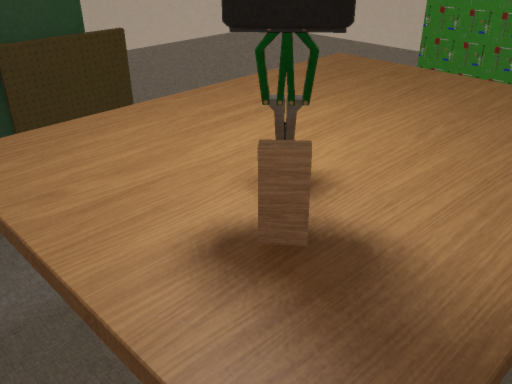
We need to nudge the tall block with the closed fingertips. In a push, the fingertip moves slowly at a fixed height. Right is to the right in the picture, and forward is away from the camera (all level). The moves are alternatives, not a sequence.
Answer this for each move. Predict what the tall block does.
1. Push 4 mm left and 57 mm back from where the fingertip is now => It starts to tip over.
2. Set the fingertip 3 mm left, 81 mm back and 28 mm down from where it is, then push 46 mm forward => It starts to tip over.
